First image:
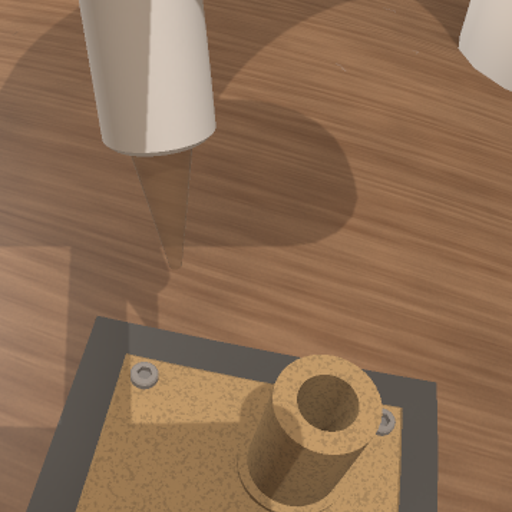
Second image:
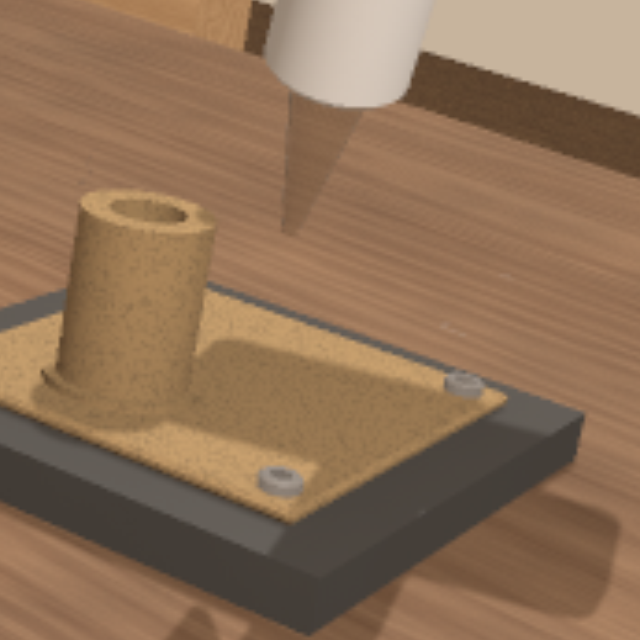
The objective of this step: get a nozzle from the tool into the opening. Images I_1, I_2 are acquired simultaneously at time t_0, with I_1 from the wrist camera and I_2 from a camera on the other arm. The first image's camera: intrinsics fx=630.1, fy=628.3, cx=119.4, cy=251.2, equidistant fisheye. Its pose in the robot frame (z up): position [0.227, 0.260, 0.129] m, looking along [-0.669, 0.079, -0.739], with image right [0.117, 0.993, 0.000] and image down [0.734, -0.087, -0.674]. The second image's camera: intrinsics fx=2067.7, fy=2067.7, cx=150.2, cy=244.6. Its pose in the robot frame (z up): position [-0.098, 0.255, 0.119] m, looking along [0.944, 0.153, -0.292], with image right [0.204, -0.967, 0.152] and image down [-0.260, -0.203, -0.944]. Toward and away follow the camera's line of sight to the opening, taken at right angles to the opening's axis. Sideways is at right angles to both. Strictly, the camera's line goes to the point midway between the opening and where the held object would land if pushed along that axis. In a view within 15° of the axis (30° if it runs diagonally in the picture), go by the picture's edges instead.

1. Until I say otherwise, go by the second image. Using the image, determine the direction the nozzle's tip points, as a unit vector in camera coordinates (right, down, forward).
[-0.19, 0.79, 0.59]
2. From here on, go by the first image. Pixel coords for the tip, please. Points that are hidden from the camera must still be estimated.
(175,266)
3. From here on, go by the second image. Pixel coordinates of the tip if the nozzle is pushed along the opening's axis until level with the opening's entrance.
(278,295)
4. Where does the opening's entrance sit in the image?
(148,211)
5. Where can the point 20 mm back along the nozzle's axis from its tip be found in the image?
(326,101)
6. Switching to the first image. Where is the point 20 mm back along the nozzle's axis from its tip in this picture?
(162,161)
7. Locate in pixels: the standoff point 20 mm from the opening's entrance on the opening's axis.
(364,335)
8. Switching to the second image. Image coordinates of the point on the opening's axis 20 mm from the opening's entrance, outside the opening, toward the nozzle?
(170,75)
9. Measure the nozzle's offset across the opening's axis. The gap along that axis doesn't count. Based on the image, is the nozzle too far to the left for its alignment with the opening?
No
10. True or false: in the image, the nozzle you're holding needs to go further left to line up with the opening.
True
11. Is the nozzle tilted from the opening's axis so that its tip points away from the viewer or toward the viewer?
Away
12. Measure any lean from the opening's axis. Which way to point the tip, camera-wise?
Toward the camera.
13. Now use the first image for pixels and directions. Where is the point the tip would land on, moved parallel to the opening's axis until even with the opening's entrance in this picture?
(172,297)
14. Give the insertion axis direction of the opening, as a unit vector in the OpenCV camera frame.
[0.00, 0.67, 0.74]
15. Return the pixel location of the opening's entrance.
(328,402)
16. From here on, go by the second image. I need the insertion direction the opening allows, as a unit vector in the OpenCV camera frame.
[-0.15, 0.94, 0.29]
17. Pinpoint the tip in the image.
(289,231)
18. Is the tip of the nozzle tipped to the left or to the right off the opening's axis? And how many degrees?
4 deg left
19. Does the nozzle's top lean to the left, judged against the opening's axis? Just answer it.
No
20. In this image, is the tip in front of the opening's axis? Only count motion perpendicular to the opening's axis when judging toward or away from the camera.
Yes
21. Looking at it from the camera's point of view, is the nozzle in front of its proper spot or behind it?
front
